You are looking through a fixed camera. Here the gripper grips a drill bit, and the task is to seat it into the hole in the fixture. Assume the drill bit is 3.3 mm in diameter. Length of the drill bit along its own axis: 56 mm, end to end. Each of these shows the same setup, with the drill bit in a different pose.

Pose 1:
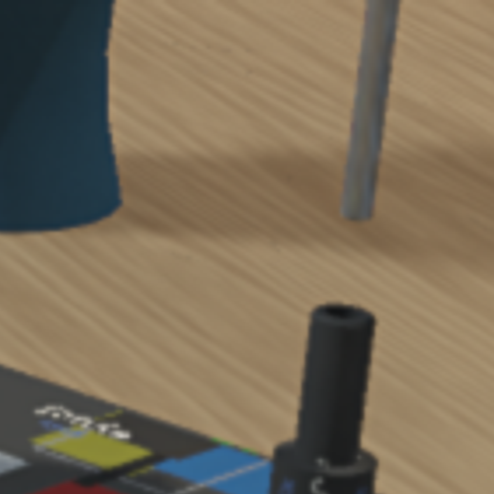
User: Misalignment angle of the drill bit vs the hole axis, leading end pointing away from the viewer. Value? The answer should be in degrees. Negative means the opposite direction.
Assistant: 0
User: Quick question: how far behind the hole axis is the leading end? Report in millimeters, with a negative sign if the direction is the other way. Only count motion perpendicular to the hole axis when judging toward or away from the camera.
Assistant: 0.0
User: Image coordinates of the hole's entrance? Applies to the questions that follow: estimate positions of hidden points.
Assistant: (343, 312)
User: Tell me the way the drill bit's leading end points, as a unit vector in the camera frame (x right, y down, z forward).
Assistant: [-0.11, 0.90, 0.42]

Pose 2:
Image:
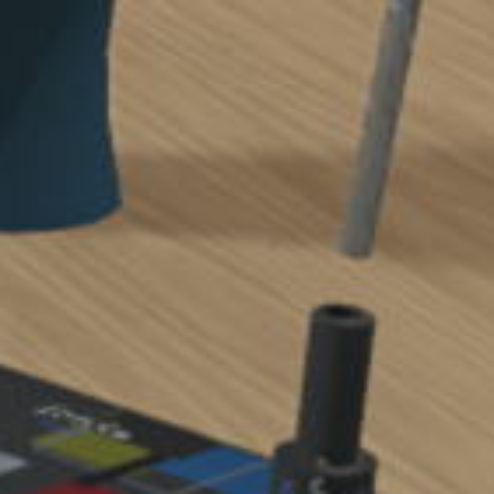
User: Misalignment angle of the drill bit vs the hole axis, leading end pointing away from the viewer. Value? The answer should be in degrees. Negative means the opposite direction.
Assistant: 0
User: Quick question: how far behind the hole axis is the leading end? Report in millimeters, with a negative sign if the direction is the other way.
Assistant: -0.9
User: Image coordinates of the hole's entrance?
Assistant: (343, 312)
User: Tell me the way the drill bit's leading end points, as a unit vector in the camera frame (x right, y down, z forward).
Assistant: [-0.18, 0.89, 0.42]

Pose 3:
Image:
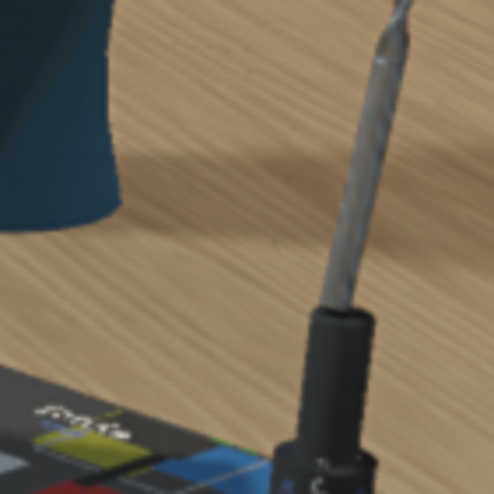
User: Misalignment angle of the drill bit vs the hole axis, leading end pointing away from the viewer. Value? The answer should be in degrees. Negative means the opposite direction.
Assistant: -2
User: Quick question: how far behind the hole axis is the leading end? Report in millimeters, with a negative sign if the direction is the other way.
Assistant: -0.4
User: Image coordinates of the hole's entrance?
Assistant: (343, 312)
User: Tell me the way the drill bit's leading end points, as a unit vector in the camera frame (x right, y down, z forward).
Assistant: [-0.20, 0.90, 0.39]

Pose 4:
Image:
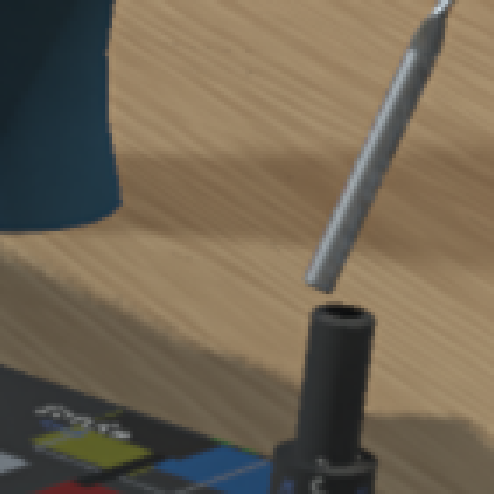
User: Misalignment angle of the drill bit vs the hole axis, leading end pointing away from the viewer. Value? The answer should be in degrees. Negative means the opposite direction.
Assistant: -14
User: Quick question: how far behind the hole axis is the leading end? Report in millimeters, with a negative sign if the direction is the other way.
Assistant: 0.7
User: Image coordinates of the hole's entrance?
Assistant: (343, 312)
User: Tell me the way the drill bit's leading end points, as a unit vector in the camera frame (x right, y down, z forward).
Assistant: [-0.41, 0.89, 0.19]

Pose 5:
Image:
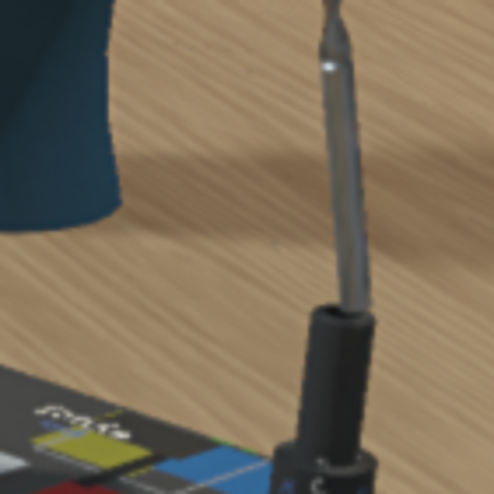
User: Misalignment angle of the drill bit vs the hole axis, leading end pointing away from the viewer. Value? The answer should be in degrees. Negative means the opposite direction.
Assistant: 4
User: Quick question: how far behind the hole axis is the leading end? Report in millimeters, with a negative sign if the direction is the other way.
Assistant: -3.4
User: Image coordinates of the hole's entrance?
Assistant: (343, 312)
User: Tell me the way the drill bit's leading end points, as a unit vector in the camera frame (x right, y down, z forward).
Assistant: [0.09, 0.88, 0.47]

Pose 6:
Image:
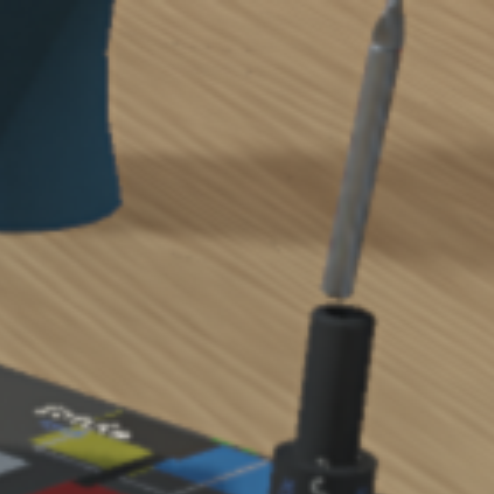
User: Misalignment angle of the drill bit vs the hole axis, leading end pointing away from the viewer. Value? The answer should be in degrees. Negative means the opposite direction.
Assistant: -1
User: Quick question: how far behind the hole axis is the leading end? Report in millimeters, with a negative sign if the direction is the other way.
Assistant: 0.1
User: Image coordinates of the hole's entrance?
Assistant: (343, 312)
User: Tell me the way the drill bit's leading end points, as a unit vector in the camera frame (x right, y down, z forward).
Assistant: [-0.18, 0.90, 0.40]

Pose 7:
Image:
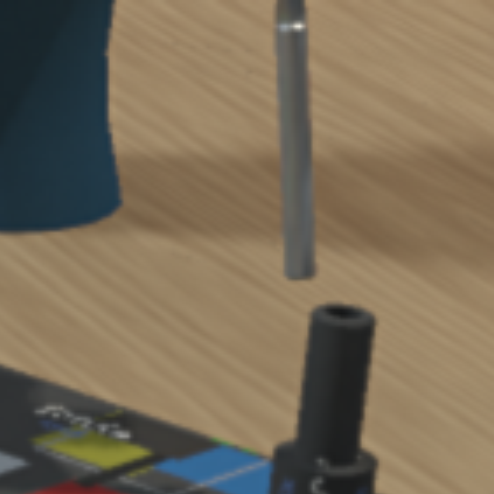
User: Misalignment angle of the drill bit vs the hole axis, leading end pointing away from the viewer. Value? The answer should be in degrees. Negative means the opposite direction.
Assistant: -8
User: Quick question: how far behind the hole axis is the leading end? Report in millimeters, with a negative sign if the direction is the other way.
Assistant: 8.2
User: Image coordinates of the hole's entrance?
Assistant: (343, 312)
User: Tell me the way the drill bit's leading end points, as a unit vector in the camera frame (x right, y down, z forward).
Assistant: [0.04, 0.96, 0.29]
